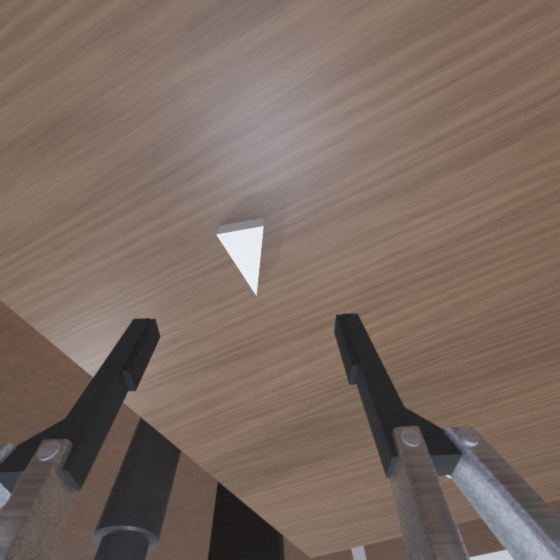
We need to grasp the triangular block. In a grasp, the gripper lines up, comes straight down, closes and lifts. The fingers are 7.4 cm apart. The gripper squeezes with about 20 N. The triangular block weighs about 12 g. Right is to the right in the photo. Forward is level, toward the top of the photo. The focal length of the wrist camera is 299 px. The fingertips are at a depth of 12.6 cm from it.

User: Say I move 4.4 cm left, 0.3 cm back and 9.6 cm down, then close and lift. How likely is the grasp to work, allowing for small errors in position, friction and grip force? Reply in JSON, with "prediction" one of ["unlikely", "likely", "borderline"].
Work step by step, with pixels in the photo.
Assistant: Open fingertips: (139, 242) and (245, 240)
Their height above the table: 0.7 cm
Way in: a finger hits the triangular block at (245, 240).
Answer: {"prediction": "unlikely"}

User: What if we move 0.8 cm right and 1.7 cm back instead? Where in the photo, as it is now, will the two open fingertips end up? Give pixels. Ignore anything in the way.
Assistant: (183, 357) and (347, 352)

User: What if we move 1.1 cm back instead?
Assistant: (163, 346) and (332, 341)
